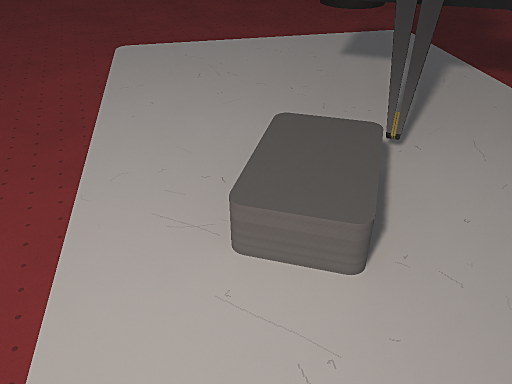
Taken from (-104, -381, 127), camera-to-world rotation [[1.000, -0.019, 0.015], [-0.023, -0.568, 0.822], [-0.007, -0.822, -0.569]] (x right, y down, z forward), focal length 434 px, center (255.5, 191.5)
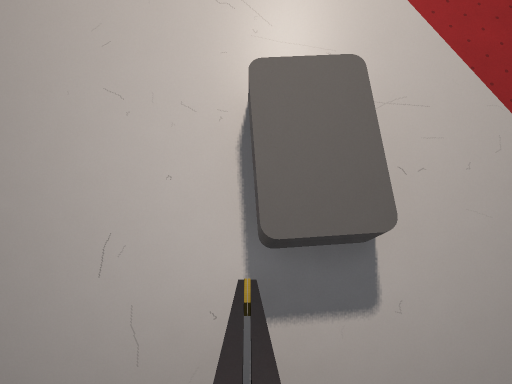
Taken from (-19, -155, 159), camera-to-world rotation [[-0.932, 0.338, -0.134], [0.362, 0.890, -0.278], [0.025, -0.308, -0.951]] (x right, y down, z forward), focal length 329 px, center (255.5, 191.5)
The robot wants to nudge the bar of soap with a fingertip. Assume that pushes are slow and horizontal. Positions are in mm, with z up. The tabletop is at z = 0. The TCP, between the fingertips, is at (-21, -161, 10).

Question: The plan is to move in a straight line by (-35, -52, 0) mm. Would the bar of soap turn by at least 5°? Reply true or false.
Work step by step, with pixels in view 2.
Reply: The push goes from (247, 284) to (275, 155).
In view 2, it goes mostly up.
The center of mass is at (312, 149).
The push's line passes left of the center of mass.
Pushing up, left of the center of mass, turns it clockwise.
Answer: true

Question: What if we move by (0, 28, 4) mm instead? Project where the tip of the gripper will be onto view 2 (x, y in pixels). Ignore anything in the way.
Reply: (272, 351)
